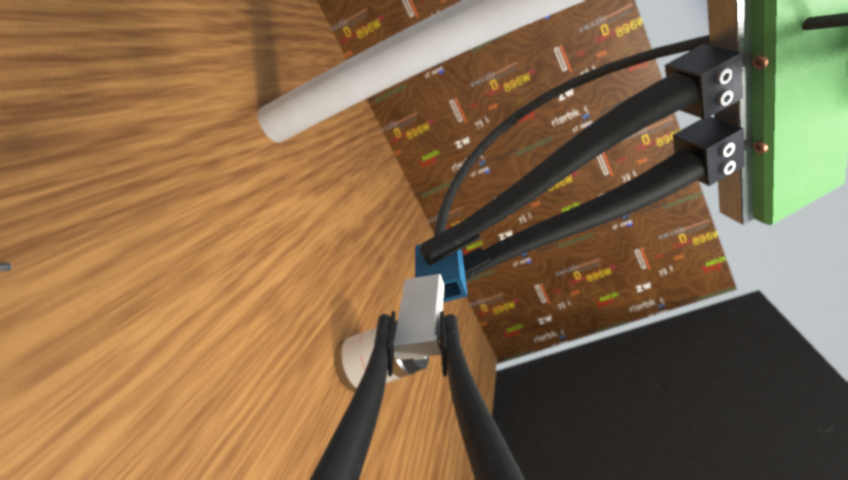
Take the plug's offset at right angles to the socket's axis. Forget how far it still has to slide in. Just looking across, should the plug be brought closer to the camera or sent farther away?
farther away

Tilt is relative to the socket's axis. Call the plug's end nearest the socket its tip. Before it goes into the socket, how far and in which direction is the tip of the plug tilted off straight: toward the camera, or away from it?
2° toward the camera

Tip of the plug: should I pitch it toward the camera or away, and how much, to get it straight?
Away, 2°

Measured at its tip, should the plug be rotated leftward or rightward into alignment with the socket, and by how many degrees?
Leftward, 5°

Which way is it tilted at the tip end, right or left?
right

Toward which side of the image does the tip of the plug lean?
Right

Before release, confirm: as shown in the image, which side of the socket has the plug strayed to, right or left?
Left

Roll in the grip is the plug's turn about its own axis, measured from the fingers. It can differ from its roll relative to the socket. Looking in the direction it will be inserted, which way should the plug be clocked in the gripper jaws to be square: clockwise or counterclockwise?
Clockwise

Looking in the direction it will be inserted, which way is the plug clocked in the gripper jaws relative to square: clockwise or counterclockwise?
Counterclockwise

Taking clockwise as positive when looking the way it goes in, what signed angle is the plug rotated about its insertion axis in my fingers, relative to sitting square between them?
-17°
